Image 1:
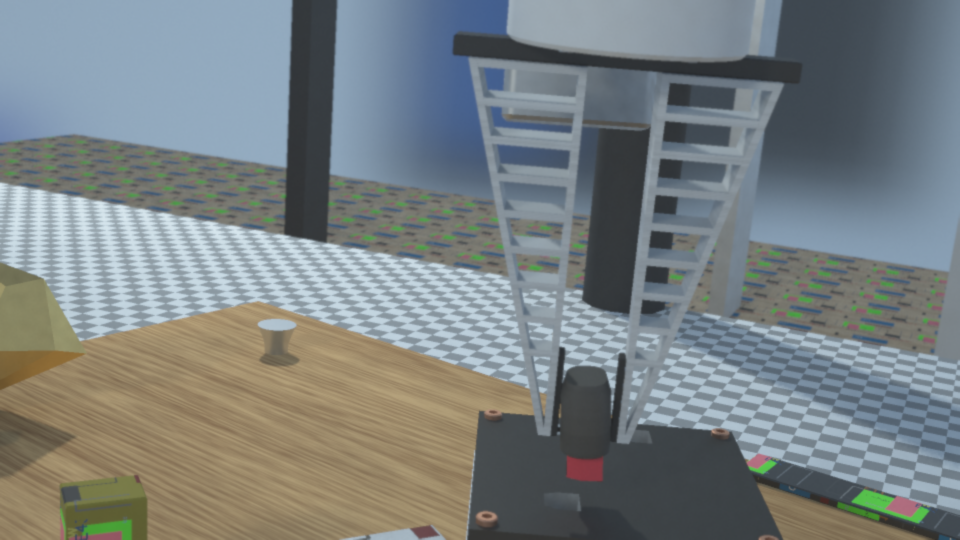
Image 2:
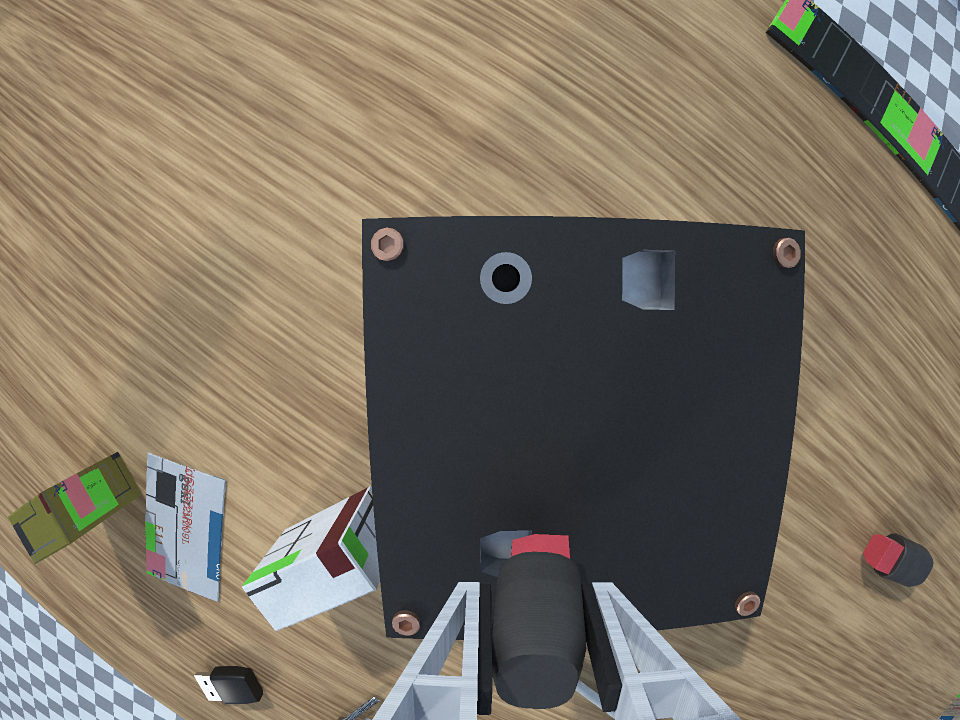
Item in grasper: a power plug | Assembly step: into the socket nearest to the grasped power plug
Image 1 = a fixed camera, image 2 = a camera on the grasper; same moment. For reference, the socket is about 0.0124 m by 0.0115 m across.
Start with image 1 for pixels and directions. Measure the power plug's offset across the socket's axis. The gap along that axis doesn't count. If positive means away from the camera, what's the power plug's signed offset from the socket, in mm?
+5.0 mm

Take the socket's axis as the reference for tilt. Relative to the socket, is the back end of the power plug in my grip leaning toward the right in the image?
No

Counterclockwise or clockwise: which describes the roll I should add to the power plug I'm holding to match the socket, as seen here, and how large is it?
Counterclockwise, 2°.

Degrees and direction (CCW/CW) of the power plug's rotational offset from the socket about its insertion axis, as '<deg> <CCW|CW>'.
2 CW

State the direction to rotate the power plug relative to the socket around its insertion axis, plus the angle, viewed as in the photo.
counterclockwise, 2°

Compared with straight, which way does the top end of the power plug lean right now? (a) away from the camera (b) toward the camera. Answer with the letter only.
b

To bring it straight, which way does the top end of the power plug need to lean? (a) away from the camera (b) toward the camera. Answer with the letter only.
a

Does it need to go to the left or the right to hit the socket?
left
